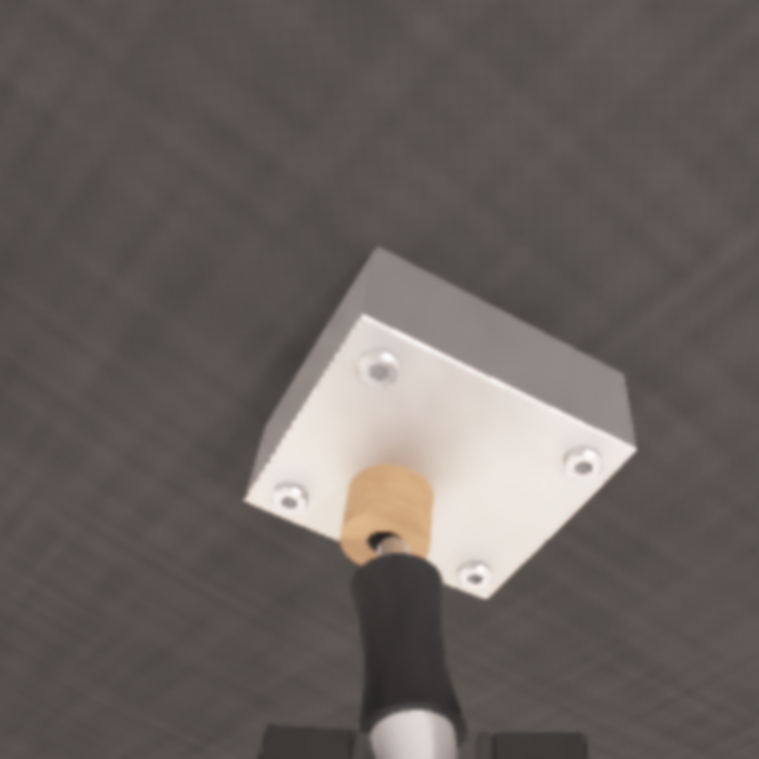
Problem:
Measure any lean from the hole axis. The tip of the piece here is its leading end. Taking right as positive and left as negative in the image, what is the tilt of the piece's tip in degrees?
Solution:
-7.7°
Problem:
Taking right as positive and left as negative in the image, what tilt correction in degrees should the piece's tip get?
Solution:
7.7°
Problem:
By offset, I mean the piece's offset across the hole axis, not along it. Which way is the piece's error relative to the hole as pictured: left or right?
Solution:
Right
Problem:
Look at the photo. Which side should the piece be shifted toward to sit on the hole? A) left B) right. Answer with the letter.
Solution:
A
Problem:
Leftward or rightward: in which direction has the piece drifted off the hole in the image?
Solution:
Rightward
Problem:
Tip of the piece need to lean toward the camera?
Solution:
Yes
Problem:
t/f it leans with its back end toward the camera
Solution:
true
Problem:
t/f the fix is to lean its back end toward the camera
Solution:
false
